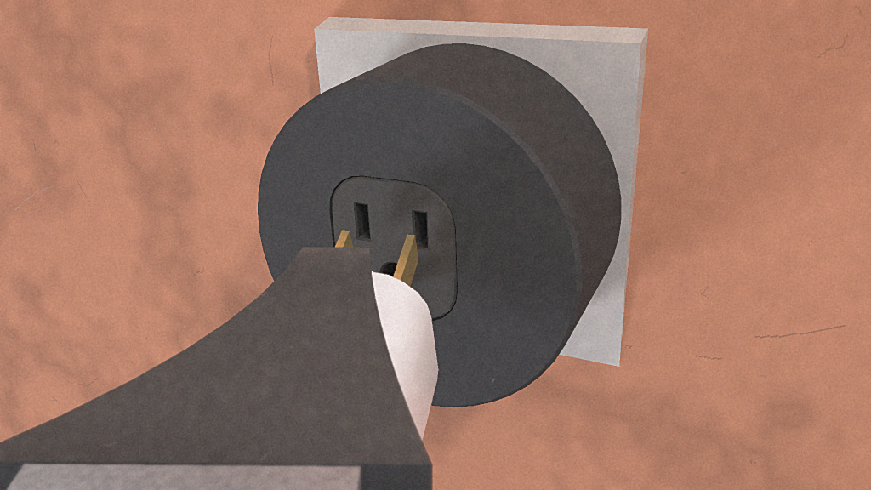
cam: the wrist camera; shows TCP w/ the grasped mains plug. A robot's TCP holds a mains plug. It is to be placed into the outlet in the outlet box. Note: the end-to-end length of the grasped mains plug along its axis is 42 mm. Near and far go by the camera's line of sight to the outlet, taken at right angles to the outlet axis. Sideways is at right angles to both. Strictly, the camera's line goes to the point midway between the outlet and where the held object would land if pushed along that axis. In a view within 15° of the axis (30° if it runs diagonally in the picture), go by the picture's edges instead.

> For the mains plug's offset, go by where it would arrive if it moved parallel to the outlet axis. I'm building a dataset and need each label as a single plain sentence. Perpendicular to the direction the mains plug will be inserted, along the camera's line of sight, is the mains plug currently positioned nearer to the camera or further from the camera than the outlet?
It is positioned further from the camera.
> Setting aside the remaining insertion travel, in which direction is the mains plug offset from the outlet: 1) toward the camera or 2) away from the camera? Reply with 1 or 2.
2
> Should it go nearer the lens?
Yes
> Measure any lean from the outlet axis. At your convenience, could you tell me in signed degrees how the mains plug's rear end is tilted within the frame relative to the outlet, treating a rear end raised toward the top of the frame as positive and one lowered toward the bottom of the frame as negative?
-21°
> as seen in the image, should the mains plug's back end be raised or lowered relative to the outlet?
it should be raised.
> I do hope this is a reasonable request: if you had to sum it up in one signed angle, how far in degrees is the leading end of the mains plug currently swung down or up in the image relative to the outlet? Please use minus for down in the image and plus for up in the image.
+21°
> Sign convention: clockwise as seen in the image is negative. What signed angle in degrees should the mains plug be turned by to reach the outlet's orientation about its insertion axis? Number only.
3
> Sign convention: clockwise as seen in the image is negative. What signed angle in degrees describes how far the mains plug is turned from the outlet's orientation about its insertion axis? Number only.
-3
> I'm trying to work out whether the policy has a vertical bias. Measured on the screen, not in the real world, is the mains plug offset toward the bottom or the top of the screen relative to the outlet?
Bottom
